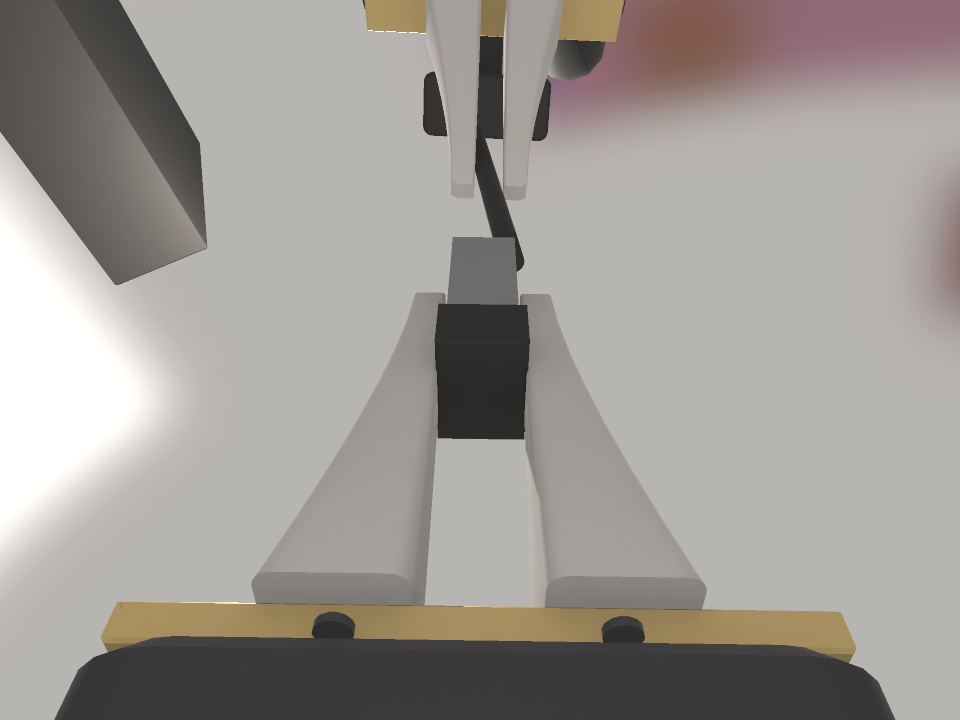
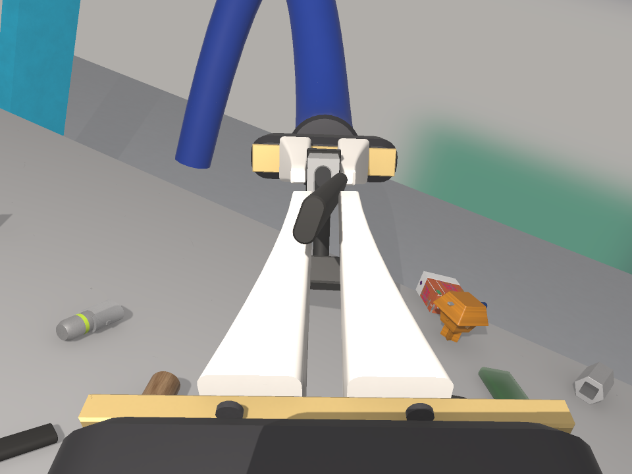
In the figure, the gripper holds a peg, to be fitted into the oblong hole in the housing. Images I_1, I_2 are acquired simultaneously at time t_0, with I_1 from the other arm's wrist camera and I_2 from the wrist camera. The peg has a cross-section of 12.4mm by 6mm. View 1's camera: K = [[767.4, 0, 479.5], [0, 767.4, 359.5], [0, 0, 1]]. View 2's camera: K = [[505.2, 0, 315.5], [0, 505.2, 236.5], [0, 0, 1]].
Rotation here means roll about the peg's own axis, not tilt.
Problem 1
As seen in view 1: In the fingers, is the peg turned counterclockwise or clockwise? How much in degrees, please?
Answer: 19.5° counterclockwise
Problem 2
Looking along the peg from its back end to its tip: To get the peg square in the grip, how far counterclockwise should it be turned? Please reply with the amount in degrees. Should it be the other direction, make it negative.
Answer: 19.5
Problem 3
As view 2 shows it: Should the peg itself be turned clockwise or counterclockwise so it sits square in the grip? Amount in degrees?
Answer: 19.5° counterclockwise
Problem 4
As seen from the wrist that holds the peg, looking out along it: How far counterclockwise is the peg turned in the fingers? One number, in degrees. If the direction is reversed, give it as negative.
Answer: -19.5
